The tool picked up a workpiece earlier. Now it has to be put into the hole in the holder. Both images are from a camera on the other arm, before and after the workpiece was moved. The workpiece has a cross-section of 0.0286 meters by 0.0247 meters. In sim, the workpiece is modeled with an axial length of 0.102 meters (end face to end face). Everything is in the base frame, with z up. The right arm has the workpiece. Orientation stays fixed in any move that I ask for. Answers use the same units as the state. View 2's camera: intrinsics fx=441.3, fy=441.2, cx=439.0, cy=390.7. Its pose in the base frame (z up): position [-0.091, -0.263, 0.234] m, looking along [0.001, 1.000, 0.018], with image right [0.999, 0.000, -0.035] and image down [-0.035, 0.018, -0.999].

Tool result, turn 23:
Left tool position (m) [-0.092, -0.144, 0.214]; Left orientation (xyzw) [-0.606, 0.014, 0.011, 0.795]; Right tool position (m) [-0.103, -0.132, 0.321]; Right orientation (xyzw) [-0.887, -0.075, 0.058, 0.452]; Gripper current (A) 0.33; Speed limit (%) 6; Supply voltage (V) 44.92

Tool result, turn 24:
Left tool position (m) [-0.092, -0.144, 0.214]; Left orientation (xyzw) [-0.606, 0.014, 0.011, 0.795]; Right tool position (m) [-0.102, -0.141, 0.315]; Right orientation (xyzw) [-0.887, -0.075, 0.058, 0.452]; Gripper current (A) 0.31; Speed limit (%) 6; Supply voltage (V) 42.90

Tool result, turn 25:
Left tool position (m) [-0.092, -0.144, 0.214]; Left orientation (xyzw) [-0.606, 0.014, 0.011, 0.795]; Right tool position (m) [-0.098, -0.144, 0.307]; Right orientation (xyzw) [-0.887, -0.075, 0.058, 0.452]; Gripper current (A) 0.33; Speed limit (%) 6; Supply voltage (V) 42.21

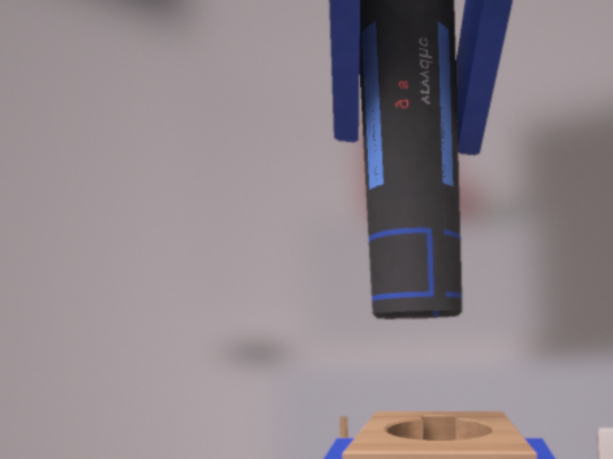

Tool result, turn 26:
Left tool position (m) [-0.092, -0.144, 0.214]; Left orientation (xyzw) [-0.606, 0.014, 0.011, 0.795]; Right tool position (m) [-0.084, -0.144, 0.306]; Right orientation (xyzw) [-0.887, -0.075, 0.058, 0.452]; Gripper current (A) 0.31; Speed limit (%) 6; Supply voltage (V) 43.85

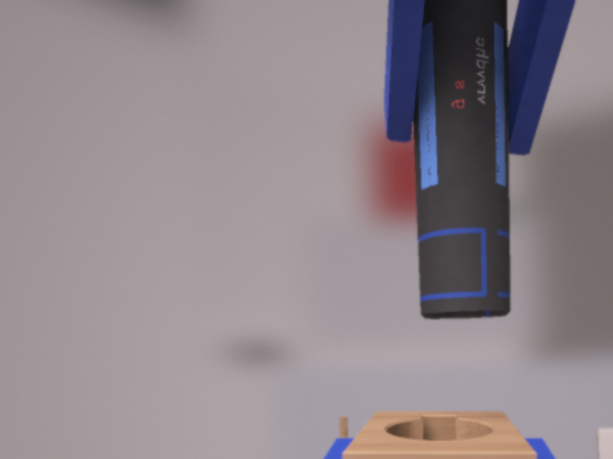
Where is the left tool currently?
[-0.092, -0.144, 0.214]

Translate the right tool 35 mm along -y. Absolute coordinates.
[-0.084, -0.179, 0.306]

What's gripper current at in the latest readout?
0.31 A
